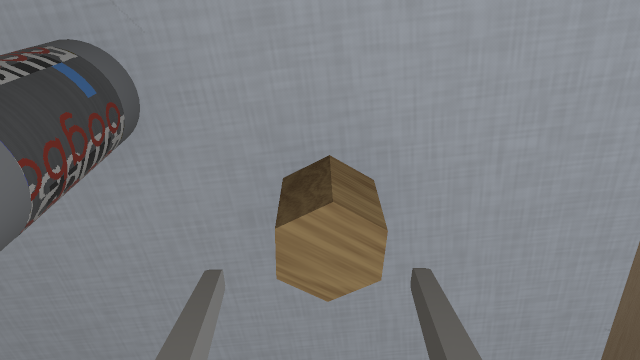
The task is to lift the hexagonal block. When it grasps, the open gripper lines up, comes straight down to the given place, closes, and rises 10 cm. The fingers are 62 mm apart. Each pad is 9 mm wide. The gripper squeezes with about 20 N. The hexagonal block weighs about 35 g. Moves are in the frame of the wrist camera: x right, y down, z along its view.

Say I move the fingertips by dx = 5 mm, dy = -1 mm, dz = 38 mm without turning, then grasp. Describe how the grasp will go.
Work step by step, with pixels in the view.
Open fingertips: (256, 251) and (401, 250)
Their height above the table: 23 mm
Way in: clear.
The fingers overlap it by 16 mm from their tips.
Width at the pads: 40 mm
Once gripped, the pads press on it head-on.
Weight: about 35 g
Center of mass: (328, 225), 11 mm horizontally from the middle of where it's gripped
The pads can hold that.
Answer: It's held firmly, and lifts cleanly.

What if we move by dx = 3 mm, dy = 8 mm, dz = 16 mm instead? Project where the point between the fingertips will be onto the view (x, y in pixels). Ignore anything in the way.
(326, 287)

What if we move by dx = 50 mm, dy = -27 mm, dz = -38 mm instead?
(531, 201)

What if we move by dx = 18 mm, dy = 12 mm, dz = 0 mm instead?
(372, 314)

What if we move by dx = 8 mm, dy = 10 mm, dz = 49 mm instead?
(335, 271)
